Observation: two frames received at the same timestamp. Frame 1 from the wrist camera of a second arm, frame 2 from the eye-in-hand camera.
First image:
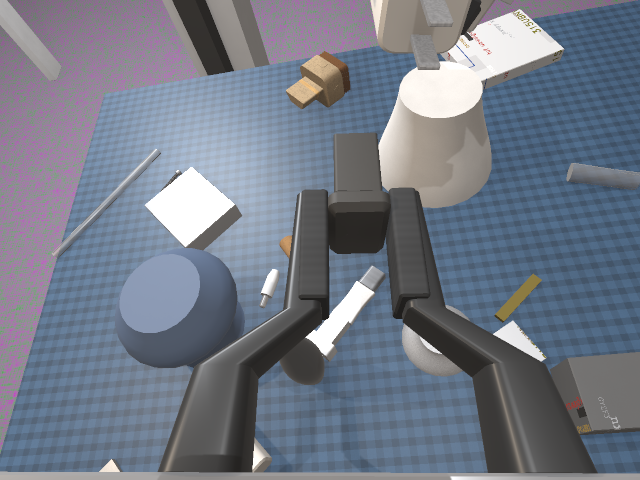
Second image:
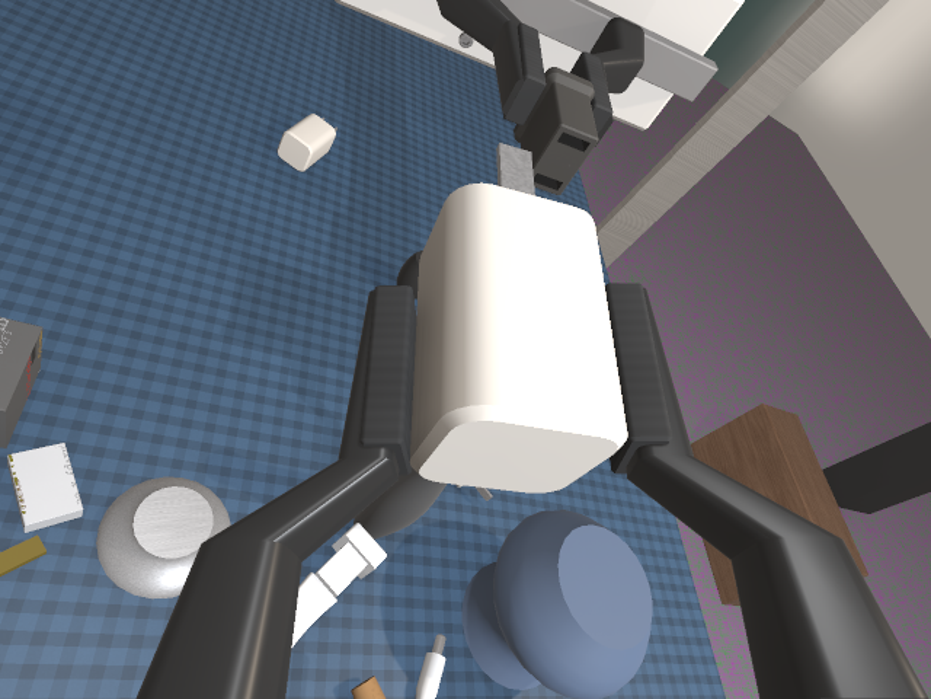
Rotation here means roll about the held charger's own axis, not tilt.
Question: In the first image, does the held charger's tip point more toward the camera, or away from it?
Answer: Toward
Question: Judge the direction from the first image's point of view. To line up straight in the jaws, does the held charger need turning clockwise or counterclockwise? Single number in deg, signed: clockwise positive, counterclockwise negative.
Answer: 20
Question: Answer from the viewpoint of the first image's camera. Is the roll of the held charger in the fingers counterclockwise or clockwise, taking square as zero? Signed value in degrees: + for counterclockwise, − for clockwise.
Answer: 20
